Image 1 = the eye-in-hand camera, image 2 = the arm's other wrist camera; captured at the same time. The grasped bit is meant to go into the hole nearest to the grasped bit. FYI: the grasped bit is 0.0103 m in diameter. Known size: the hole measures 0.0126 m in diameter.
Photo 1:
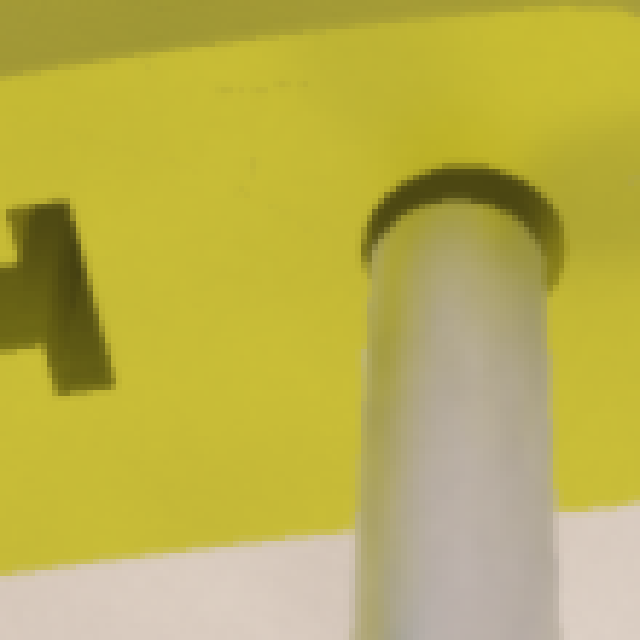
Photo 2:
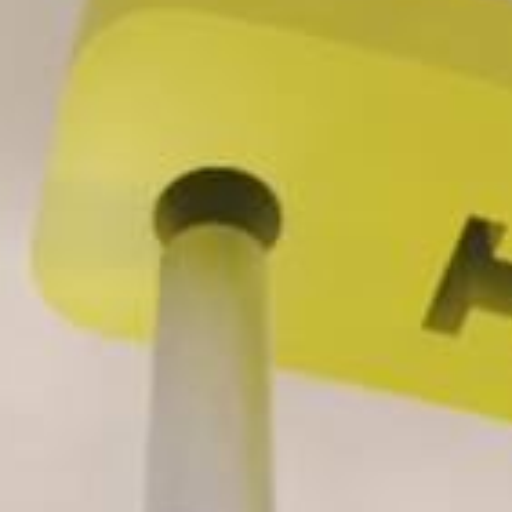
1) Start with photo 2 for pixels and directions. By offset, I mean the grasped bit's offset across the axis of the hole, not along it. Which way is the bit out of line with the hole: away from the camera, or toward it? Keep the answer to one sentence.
It is out of line away from the camera.

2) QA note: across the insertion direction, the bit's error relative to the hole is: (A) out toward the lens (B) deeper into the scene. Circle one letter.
B

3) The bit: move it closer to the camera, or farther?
Closer
